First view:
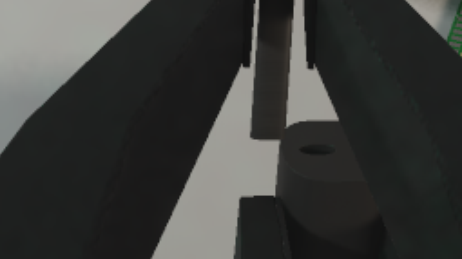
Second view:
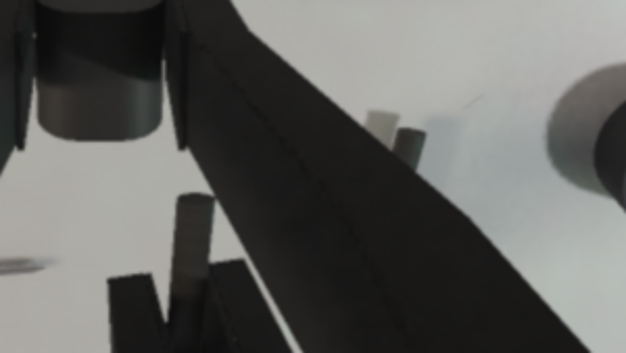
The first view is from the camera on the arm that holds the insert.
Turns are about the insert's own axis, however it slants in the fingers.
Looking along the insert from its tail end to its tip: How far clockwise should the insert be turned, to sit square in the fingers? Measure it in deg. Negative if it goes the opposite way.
8
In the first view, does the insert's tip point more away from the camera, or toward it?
Away
